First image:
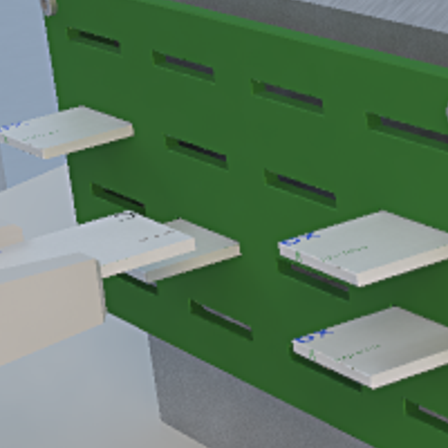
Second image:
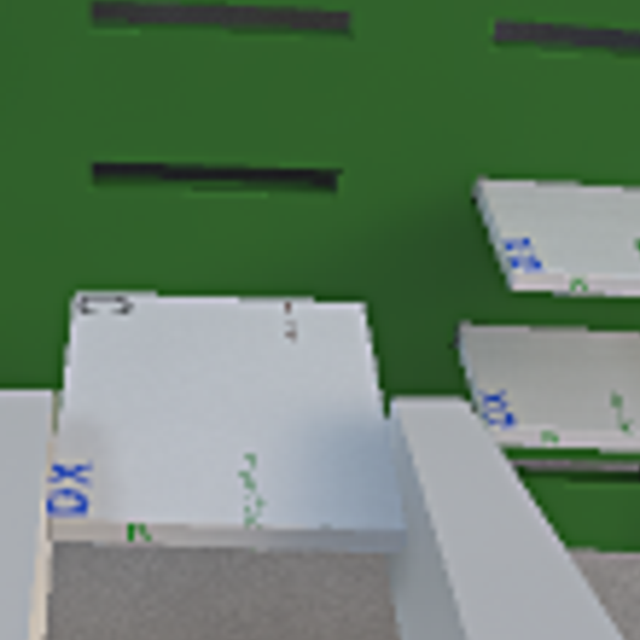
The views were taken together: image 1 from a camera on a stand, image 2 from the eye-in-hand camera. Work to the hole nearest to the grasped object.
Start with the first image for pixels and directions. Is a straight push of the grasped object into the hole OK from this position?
Yes. It's lined up and straight, so guide it straight in.
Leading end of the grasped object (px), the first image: (162, 229)
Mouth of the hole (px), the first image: (298, 189)
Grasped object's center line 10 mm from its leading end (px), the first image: (109, 245)
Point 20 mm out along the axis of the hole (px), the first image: (197, 219)
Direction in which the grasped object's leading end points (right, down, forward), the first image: [0.86, -0.22, 0.46]
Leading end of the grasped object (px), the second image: (218, 307)
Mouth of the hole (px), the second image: (214, 179)
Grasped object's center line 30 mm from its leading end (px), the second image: (225, 519)
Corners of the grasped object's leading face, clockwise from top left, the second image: (75, 291), (362, 302), (360, 324), (75, 313)
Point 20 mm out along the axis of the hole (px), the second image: (217, 271)
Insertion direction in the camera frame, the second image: [0.07, -0.56, 0.83]
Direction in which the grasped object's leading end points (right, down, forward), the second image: [0.07, -0.56, 0.83]
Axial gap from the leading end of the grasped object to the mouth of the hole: 26.7 mm
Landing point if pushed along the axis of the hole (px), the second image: (213, 179)
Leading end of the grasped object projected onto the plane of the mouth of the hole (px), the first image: (298, 189)
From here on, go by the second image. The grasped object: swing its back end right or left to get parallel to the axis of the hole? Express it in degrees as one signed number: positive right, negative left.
0
